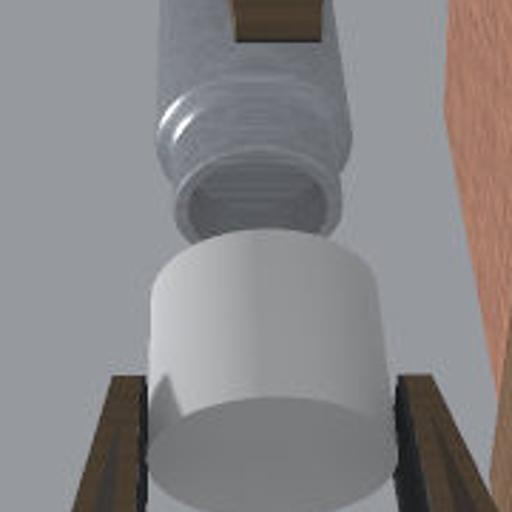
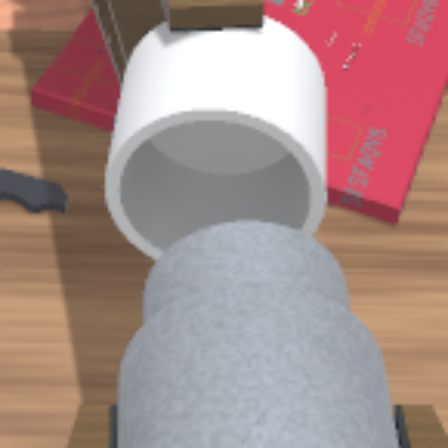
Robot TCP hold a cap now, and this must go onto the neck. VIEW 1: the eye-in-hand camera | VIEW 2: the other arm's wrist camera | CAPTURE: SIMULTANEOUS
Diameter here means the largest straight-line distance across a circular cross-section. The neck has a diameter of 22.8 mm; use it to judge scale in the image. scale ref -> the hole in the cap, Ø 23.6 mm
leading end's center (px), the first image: (264, 296)
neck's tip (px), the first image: (257, 210)
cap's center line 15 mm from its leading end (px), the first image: (269, 408)
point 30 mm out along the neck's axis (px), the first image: (269, 401)
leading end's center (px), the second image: (214, 196)
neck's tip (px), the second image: (244, 294)
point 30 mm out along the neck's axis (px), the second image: (232, 131)
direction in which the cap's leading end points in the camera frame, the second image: [-0.09, 0.56, -0.82]
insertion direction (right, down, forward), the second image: [0.00, 0.56, -0.83]
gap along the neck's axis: 16.9 mm
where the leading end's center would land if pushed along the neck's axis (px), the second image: (220, 294)
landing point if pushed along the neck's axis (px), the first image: (258, 196)

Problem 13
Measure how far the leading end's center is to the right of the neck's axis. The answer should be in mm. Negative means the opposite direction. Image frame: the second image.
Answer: -2.8

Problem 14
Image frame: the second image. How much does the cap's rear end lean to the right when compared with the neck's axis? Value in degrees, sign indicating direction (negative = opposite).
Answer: +5
